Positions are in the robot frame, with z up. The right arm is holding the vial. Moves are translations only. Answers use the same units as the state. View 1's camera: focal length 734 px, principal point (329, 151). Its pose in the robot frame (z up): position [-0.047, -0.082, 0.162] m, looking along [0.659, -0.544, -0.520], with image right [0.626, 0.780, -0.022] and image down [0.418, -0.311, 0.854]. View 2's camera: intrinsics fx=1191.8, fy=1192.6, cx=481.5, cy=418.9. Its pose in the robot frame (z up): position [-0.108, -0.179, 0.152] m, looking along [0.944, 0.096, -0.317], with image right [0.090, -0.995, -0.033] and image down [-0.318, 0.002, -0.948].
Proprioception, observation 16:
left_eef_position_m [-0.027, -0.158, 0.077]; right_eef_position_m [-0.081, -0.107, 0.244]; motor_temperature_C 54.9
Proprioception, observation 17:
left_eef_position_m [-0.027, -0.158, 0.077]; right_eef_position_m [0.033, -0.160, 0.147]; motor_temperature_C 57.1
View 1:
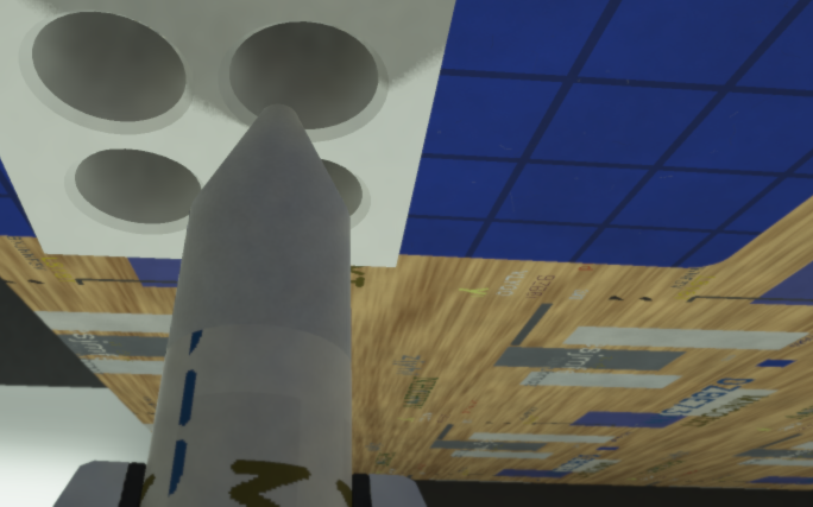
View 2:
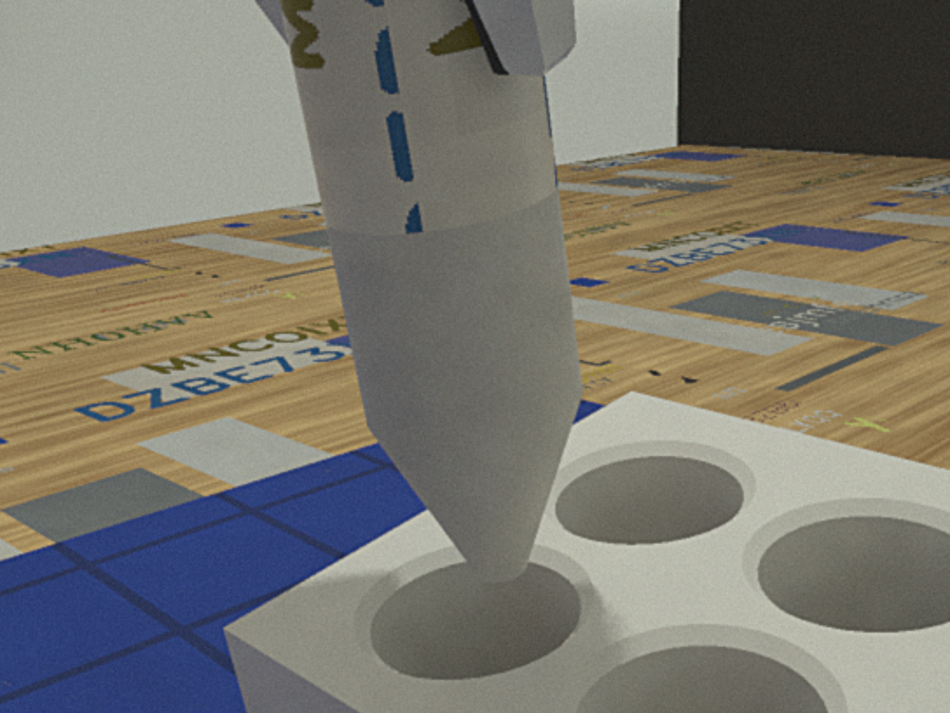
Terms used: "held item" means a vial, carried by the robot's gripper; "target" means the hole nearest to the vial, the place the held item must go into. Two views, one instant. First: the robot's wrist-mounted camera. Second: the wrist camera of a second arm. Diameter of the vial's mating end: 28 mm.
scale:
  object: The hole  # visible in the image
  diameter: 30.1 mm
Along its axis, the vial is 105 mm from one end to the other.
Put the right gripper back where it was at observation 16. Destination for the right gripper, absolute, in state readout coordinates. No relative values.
[-0.081, -0.107, 0.244]
